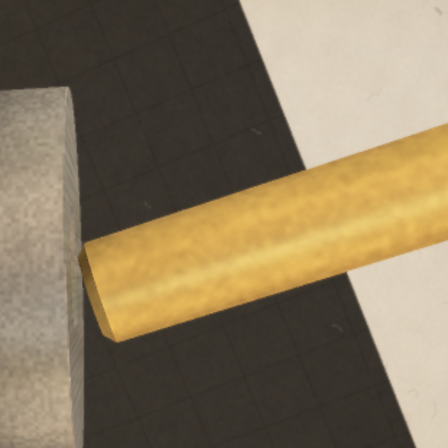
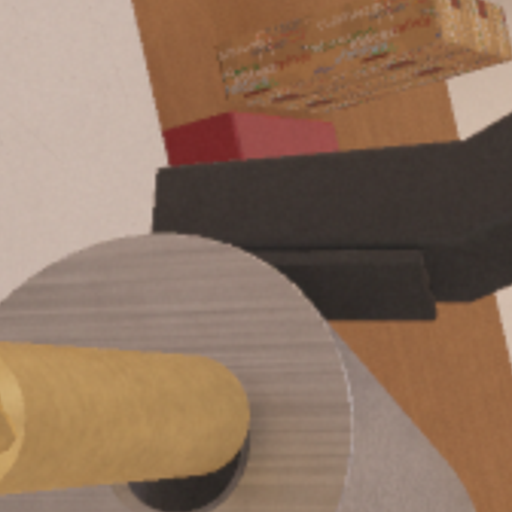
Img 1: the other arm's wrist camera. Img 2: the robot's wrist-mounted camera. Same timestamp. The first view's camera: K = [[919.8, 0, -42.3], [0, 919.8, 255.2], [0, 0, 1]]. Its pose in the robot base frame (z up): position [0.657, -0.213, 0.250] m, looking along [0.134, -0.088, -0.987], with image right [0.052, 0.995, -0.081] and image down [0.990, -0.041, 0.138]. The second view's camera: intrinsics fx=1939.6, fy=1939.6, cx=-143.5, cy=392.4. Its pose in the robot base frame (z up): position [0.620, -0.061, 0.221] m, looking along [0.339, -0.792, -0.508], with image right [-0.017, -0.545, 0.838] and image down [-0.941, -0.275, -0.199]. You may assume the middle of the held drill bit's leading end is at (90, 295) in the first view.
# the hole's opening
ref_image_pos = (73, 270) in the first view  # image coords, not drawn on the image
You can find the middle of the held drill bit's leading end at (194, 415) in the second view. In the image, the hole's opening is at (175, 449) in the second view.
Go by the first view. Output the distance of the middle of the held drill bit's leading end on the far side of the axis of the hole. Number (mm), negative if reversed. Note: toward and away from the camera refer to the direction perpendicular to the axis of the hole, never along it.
-2.0
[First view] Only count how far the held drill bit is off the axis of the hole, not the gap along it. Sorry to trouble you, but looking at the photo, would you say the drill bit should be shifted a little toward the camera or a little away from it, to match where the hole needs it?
away
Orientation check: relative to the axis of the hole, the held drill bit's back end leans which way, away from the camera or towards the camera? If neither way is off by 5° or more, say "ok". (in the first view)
ok
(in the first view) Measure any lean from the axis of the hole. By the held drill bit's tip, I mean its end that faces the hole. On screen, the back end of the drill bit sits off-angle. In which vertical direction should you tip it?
Down
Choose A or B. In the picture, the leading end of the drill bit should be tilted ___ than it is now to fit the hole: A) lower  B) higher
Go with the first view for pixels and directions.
B
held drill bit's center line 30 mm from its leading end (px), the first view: (399, 197)
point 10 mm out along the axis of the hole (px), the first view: (175, 267)
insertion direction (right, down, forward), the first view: [-0.99, 0.03, 0.17]
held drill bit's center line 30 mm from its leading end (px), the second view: (61, 417)
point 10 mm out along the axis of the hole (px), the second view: (134, 417)
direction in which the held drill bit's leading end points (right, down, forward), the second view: [0.47, 0.01, 0.88]
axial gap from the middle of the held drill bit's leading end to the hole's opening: 1.7 mm
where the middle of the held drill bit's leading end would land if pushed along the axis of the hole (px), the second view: (200, 420)
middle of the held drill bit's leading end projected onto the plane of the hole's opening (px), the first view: (73, 296)
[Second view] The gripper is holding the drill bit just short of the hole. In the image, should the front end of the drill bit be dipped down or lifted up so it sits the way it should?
down
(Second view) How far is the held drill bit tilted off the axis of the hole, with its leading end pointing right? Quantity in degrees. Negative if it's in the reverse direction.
+1
